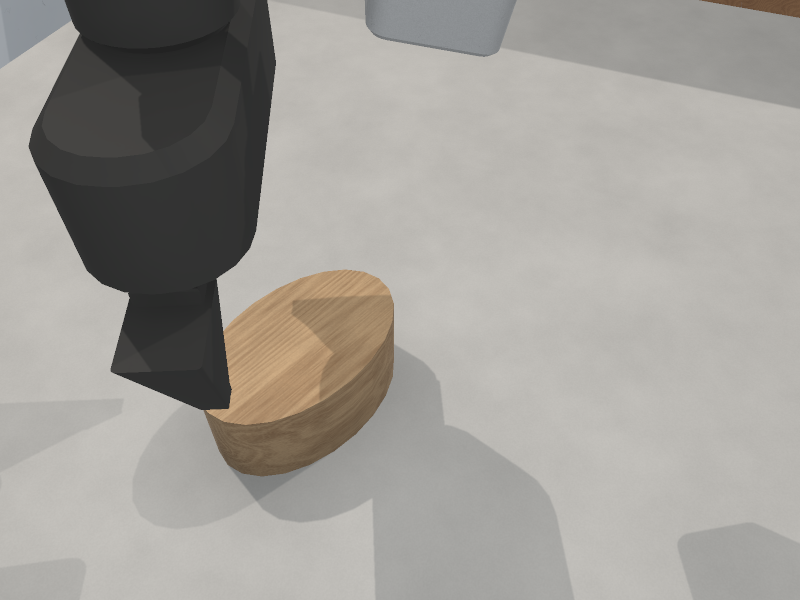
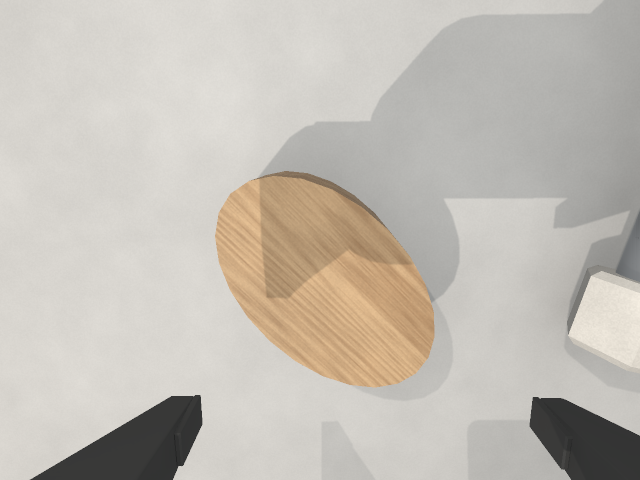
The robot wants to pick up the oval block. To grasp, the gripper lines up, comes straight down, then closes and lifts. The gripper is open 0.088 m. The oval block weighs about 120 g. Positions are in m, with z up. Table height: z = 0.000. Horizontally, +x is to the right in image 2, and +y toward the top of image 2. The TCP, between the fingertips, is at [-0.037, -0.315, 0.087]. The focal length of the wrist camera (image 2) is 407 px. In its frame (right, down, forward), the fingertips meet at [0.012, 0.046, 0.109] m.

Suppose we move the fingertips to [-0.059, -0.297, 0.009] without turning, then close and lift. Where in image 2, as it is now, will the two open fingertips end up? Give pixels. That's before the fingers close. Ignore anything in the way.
[203, 265] and [400, 265]

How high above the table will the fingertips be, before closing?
0.009 m

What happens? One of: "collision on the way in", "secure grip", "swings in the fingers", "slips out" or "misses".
collision on the way in
